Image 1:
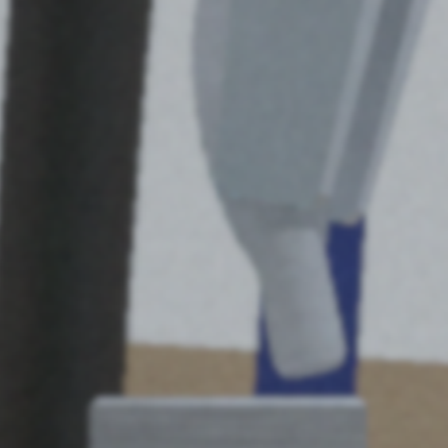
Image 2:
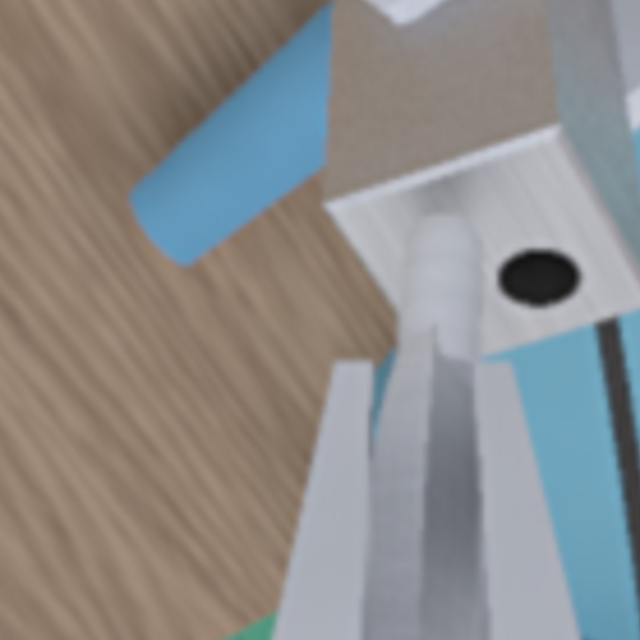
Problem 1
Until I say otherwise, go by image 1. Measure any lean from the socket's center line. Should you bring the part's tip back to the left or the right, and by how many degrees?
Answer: The left, 11°
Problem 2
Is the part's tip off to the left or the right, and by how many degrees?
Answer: The right, 11°
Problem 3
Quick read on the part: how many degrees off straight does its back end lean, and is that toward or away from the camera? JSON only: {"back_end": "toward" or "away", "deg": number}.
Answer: {"back_end": "away", "deg": 9}
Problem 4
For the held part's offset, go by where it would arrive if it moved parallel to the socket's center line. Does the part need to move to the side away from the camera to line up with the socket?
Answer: No
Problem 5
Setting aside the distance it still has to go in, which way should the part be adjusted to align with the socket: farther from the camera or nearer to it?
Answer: Nearer
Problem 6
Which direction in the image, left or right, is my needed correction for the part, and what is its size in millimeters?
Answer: Left, 13.3 mm
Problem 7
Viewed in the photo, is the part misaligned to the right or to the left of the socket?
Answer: Right
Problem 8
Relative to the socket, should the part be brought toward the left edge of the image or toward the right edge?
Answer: It should be brought toward the left edge.
